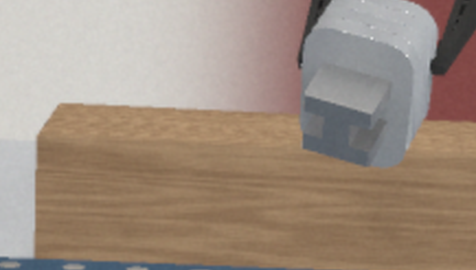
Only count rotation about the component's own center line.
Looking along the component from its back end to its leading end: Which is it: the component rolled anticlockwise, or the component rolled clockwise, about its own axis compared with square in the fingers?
anticlockwise
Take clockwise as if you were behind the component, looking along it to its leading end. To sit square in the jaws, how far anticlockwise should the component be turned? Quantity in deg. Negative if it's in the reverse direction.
-12
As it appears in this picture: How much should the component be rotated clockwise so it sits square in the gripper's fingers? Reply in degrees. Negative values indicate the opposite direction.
-12
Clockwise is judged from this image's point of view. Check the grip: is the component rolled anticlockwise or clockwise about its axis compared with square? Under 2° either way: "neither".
clockwise
